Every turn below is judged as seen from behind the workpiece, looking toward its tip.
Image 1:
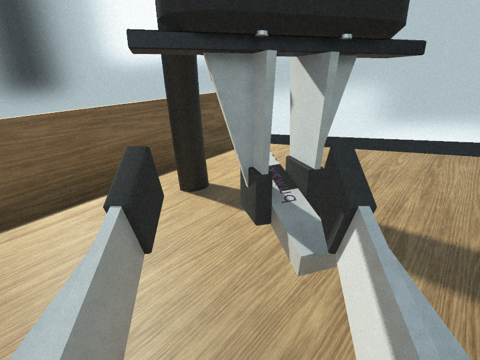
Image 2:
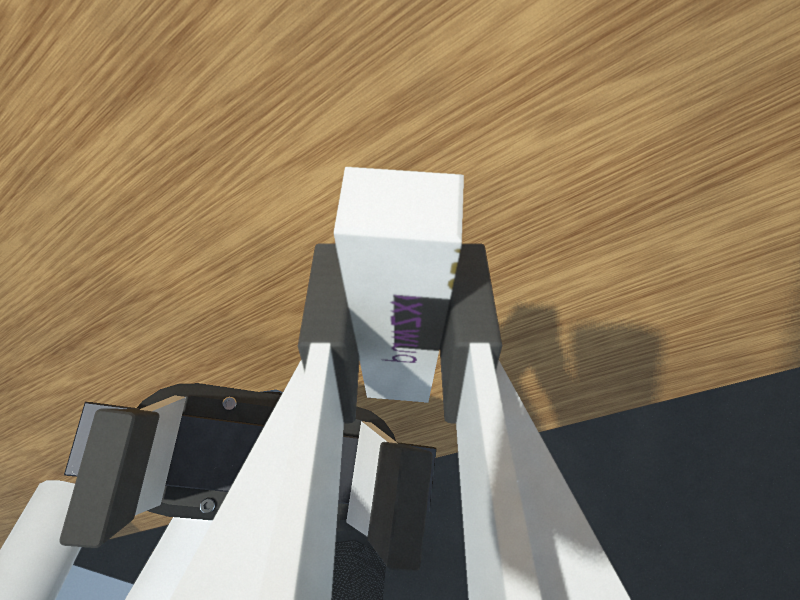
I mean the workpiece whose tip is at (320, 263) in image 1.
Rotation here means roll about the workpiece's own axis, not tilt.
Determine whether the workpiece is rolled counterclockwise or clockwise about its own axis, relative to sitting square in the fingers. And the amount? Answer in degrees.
5° clockwise

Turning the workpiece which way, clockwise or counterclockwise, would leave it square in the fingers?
counterclockwise
